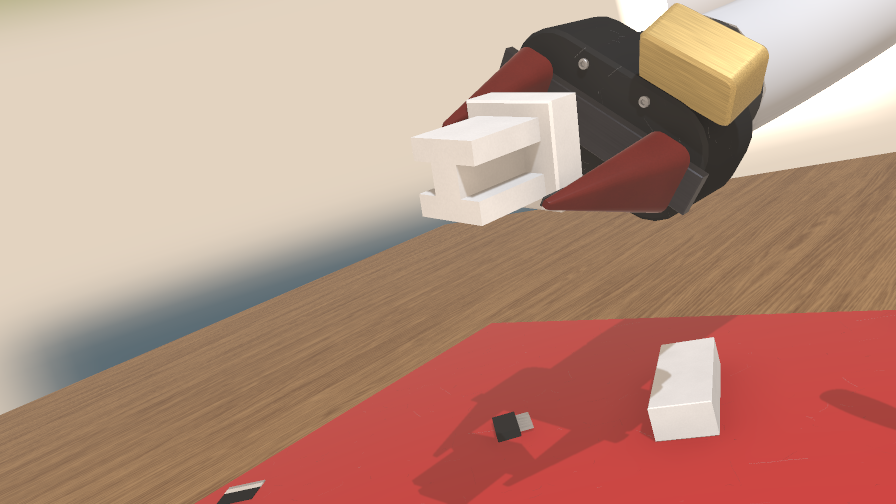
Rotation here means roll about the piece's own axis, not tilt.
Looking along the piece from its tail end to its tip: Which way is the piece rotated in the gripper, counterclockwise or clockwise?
clockwise

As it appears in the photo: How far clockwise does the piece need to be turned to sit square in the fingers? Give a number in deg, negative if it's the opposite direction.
30

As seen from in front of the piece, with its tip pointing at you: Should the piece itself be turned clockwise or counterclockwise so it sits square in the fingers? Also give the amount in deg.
clockwise, 30 degrees
